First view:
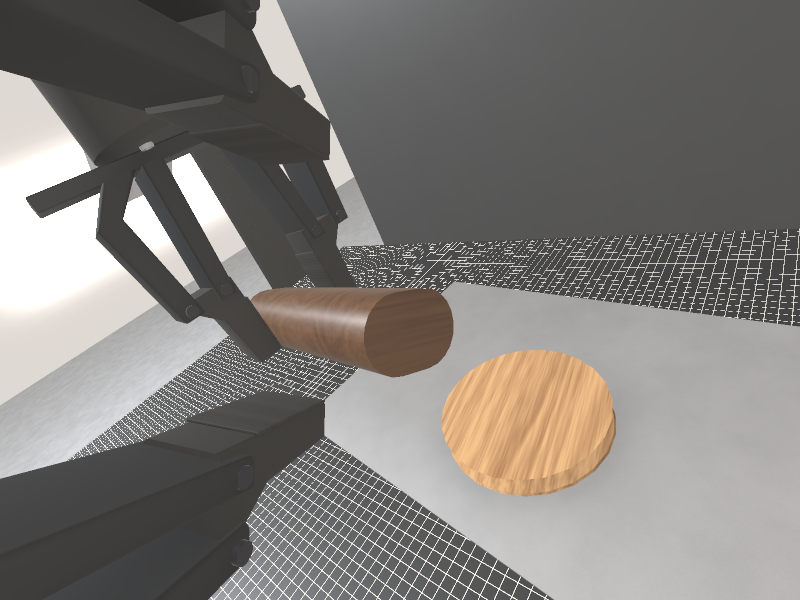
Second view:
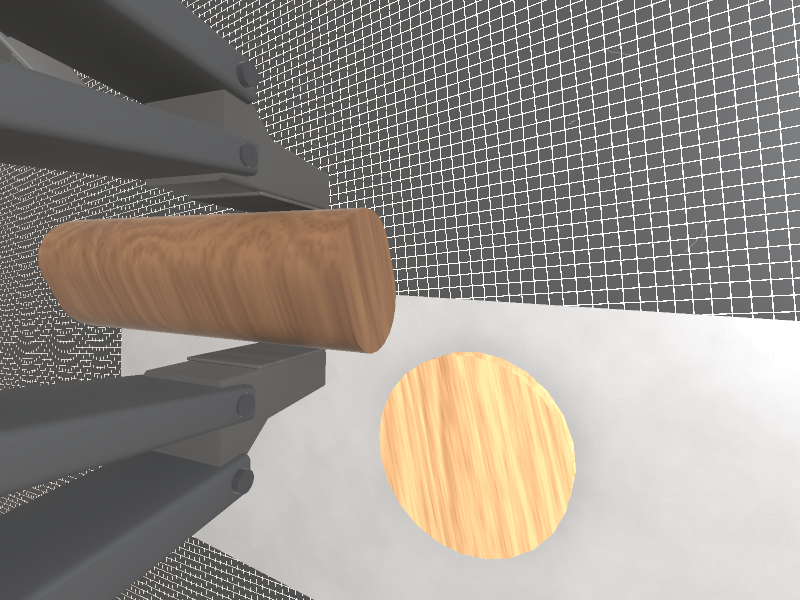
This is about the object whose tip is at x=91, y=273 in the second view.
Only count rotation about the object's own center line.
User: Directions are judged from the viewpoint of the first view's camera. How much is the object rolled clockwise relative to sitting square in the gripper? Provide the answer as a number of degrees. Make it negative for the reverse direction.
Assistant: +27
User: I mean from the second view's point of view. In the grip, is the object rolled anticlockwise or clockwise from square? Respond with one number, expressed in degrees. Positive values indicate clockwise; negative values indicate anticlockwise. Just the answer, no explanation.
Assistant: -27
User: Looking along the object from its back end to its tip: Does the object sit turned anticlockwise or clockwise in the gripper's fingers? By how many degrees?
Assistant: anticlockwise, 27°
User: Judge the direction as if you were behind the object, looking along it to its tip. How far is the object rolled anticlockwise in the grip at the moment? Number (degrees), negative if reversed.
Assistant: +27
